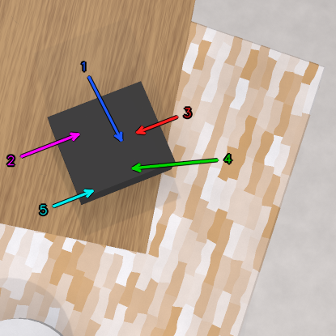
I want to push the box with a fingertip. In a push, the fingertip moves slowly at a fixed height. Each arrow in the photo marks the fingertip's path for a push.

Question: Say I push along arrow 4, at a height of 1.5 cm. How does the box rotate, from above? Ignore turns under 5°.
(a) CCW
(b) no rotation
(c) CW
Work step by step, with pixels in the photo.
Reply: The push goes from (216, 160) to (133, 168).
In the photo, it goes mostly left.
The center of mass is at (110, 143).
The push's line passes below the center of mass.
Pushing left, below the center of mass, turns it clockwise.
Answer: c
